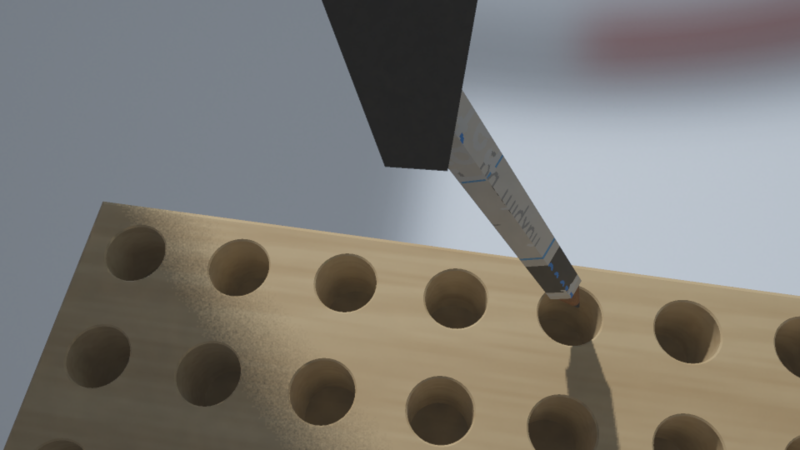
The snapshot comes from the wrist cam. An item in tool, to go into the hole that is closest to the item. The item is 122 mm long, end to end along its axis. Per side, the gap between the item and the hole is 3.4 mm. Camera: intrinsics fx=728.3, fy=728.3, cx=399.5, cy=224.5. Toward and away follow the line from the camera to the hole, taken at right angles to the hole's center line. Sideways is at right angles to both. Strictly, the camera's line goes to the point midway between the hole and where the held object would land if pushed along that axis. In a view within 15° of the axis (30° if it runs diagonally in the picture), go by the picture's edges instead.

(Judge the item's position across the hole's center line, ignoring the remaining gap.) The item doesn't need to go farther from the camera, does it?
No, it doesn't.
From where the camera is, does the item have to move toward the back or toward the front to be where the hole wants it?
front
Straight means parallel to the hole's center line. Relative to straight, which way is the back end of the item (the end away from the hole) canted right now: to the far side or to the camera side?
Camera side
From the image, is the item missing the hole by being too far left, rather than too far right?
No
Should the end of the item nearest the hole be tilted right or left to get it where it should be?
left
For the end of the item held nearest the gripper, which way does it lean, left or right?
left
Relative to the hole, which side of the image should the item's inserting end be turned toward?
Left
